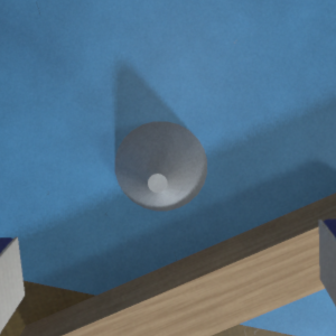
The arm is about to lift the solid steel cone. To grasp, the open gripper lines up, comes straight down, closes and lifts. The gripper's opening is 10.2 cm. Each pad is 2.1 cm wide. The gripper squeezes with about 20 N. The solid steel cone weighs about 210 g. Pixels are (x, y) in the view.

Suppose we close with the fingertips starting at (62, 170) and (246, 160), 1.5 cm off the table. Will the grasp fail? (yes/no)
yes
